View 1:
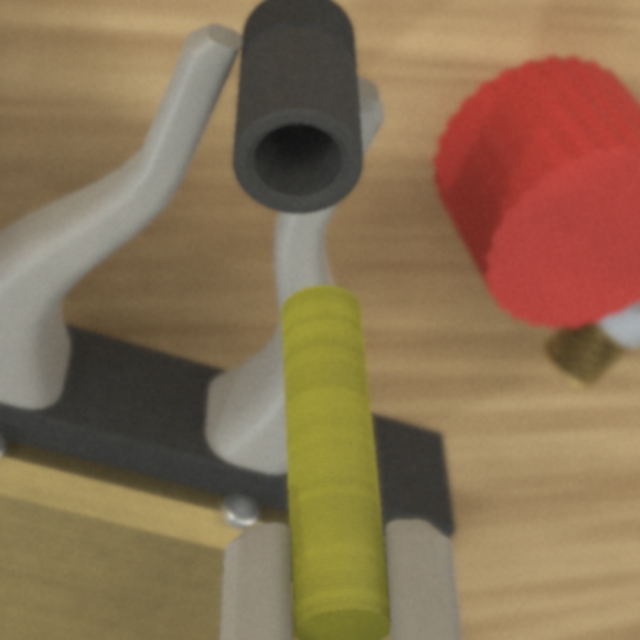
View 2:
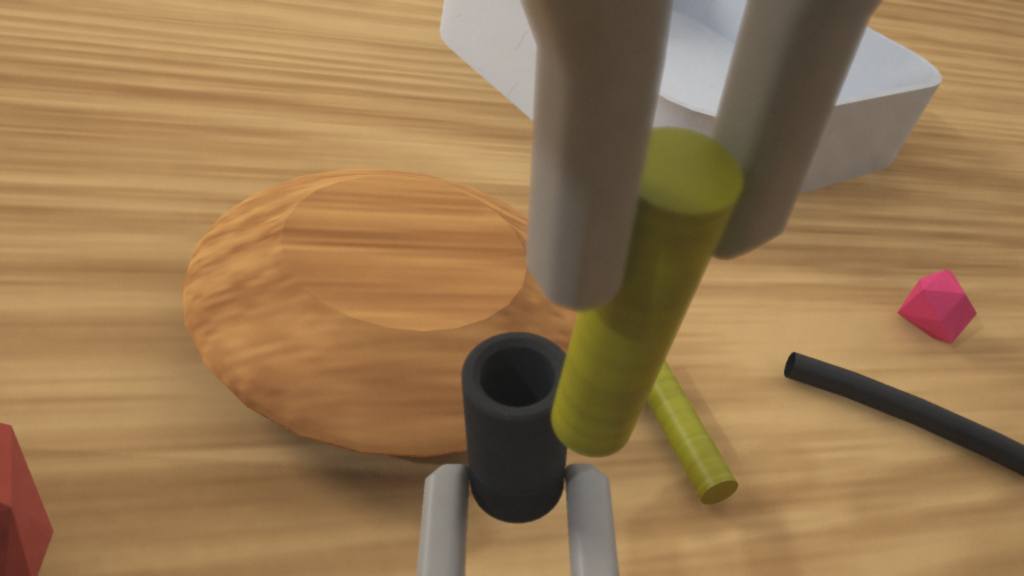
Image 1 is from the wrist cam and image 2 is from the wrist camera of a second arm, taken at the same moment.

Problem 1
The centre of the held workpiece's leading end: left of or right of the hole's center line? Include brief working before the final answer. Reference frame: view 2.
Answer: Leading end at (592, 419), hole at (517, 371)
Gap along the axis ≈ 6.5 mm
Pushed straight in, it lands at (587, 456)
Its miss has a component of 74.6 px right
Scale that way ≈ 9.55 px/mm
Offset = 74.6 / 9.55 = 7.8 mm
So: Right
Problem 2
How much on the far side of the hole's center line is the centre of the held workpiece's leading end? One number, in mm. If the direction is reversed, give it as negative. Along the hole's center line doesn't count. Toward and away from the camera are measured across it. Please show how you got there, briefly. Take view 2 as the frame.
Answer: View 2: leading end at (592, 419), hole at (517, 371)
View 1: leading end at (320, 310), hole at (297, 165)
Let g be the gap along the axis, d the offset away from view 2's camera, and s the offset to the right in view 2
s ≈ 7.8 mm
In view 2 it looks -4.5 mm out along the axis: 0.61 g + 0.79 d - 0.06 s = -4.5
In view 1 it looks 14.0 mm out along the axis: 0.59 g - 0.71 d + 0.37 s = 14.0
Solving: g = 6.6 mm, d = -10.2 mm
So: -10.2
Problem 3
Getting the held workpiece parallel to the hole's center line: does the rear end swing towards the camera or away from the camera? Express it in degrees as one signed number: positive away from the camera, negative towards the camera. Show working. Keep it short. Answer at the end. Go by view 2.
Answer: If it were straight, the held workpiece would be seen about 35° from end-on
It's seen about 30° from end-on
Its rear end leans 35 - 30 = 5° towards the camera, so its leading end points away from the camera
So: +5
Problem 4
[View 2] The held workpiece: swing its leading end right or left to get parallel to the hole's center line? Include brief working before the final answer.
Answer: Leading end at (592, 419)
30 mm back along its center line: (672, 192)
If it were straight, that would be at (624, 159)
The difference has a component of 47.0 px right
At about 15.57 px/mm, that's 47.0 / 15.57 = 3.0 mm
Its rear end leans asin(3.0 / 30) = 6° that way, so its leading end points left
So: Right
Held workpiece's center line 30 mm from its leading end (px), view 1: (341, 604)
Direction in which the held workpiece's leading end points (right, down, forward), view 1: [-0.06, -0.74, 0.67]
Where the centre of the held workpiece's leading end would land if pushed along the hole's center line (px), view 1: (320, 266)
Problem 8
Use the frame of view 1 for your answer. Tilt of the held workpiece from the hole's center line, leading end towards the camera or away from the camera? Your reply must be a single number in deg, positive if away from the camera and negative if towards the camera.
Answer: -8
